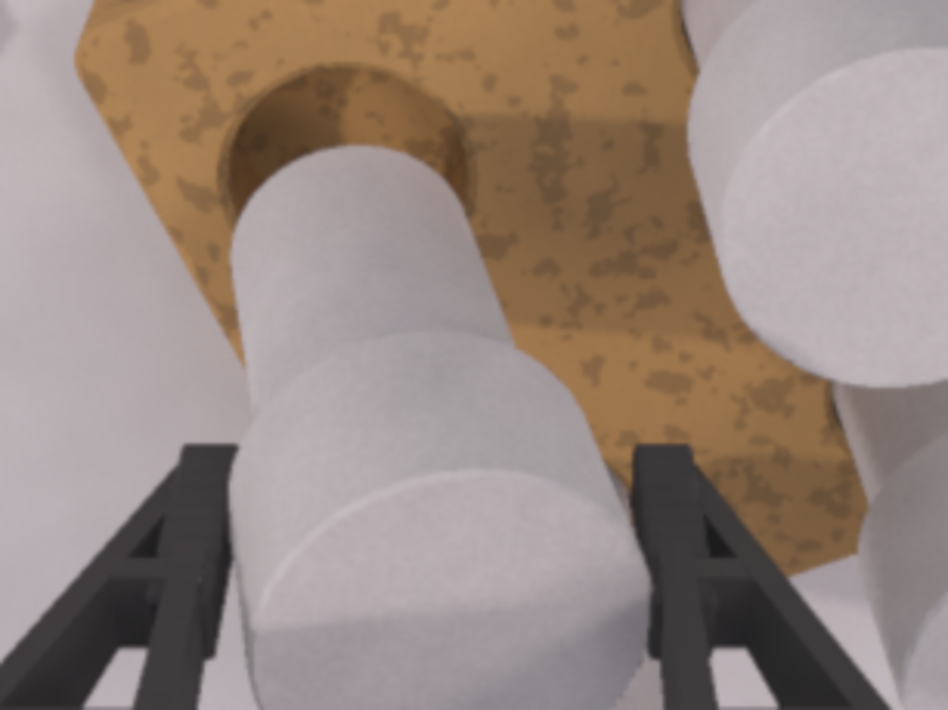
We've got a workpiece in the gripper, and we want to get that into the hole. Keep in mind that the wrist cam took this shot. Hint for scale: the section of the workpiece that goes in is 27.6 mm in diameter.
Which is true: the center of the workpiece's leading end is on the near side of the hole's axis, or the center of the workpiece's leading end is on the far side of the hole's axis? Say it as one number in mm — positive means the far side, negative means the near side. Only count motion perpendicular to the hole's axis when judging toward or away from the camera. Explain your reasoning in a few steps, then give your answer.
Leading end at [349, 245], hole at [347, 181]
Gap along the axis ≈ 8.2 mm
Pushed straight in, it lands at [351, 211]
Its miss has a component of 29.8 px to the far side
Scale that way ≈ 7.4 px/mm
Offset = 29.8 / 7.4 = 4.0 mm
Answer: 4.0
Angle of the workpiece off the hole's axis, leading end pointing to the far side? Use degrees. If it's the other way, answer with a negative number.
1
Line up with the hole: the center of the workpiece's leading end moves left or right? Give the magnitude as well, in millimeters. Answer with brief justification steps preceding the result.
Leading end at [349, 245], hole at [347, 181]
Gap along the axis ≈ 8.2 mm
Pushed straight in, it lands at [351, 211]
Its miss has a component of 5.3 px right
Scale that way ≈ 8.4 px/mm
Offset = 5.3 / 8.4 = 0.6 mm
Answer: 0.6 mm left
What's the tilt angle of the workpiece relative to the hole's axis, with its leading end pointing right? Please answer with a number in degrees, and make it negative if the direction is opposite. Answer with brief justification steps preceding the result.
Leading end at [349, 245]
50 mm back along its center line: [417, 500]
If it were straight, that would be at [334, 508]
The difference has a component of 81.6 px right
At about 10.69 px/mm, that's 81.6 / 10.69 = 7.6 mm
Its tail end leans asin(7.6 / 50) = 9° that way, so its leading end points left
Answer: -9
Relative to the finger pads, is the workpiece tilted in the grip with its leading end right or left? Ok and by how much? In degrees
11° left
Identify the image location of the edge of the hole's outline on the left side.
[226, 174]
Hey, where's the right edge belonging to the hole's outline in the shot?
[467, 188]
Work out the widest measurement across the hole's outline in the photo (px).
241
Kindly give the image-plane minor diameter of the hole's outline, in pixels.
213
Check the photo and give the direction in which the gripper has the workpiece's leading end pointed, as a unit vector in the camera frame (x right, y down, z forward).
[-0.19, -0.46, 0.87]
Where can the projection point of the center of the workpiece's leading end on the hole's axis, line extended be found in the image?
[345, 214]
